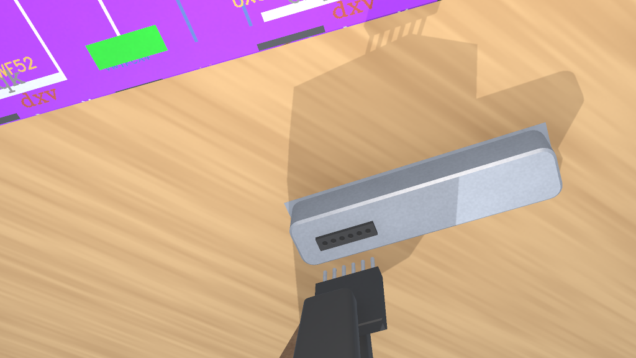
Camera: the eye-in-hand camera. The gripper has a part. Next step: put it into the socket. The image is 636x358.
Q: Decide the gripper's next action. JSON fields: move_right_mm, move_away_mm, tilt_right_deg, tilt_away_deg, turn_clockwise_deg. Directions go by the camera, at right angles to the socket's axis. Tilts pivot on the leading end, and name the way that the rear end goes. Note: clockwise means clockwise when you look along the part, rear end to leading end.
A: {"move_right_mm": -0.6, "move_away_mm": 2.7, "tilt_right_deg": -1, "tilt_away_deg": -1, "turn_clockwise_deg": 0}
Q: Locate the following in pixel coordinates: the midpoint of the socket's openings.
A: (346, 237)
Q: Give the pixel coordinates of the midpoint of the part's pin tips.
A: (348, 265)
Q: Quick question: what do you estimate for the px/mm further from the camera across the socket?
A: 2.9
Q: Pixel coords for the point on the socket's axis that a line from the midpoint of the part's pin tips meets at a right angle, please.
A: (346, 273)
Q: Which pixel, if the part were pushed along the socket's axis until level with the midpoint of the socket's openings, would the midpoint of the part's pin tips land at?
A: (348, 229)
